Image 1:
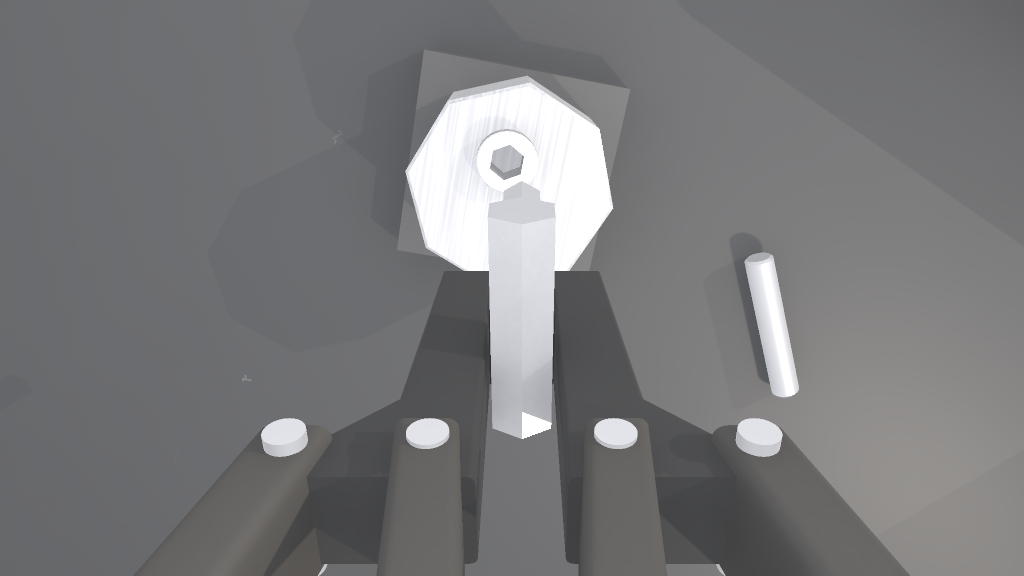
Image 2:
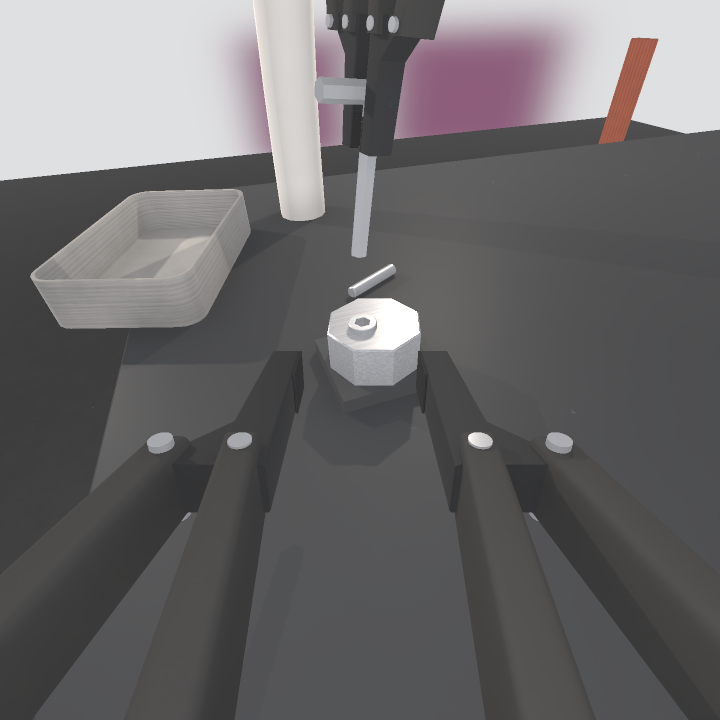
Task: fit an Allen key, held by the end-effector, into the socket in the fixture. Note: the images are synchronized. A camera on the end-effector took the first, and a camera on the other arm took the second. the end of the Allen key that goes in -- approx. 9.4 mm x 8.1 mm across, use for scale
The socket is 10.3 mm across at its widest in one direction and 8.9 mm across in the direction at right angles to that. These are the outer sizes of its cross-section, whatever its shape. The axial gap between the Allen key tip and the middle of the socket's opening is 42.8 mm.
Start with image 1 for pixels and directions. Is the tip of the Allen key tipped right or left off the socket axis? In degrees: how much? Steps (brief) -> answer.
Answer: Tip at x=521, y=199
50 mm back along its center line: x=521, y=302
If it were straight, that would be at x=528, y=268
The difference has a component of 6.6 px left
At about 5.96 px/mm, that's 6.6 / 5.96 = 1.1 mm
Its rear end leans asin(1.1 / 50) = 1° that way, so its tip points right
=> Right, 1 degree

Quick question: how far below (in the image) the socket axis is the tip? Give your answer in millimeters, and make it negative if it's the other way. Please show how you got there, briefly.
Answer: Tip at x=521, y=199, socket at x=506, y=162
Gap along the axis ≈ 42.8 mm
Pushed straight in, it lands at x=518, y=165
Its miss has a component of 2.6 px down in the image
Scale that way ≈ 3.53 px/mm
Offset = 2.6 / 3.53 = 0.7 mm
=> 0.7

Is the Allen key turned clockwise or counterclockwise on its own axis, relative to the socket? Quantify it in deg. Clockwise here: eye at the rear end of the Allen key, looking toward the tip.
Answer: Counterclockwise, 11 degrees

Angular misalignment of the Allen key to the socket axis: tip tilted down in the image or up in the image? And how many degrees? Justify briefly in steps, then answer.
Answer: Tip at x=521, y=199
50 mm back along its center line: x=521, y=302
If it were straight, that would be at x=528, y=268
The difference has a component of 34.9 px down in the image
At about 5.62 px/mm, that's 34.9 / 5.62 = 6.2 mm
Its rear end leans asin(6.2 / 50) = 7° that way, so its tip points up in the image
=> Up, 7 degrees

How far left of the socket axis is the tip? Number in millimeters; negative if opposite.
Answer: -3.2

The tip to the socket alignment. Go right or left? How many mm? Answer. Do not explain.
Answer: Left, 3.2 mm

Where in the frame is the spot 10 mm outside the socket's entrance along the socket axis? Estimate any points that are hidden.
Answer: x=507, y=169

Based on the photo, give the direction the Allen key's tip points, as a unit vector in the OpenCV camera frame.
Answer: [0.00, -0.45, 0.89]

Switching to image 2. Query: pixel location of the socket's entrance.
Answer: x=362, y=321

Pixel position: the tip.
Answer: x=358, y=255

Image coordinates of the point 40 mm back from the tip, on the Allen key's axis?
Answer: x=365, y=178

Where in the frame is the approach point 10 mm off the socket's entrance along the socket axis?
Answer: x=362, y=308

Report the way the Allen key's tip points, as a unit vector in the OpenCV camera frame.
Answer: [-0.09, 0.79, 0.61]

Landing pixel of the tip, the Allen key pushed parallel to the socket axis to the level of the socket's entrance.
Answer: x=360, y=318

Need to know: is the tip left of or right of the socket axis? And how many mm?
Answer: Left, 1.0 mm

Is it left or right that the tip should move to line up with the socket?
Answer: Right

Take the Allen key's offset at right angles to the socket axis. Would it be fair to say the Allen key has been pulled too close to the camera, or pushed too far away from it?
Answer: pushed

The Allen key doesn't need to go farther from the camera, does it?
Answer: No, it doesn't.
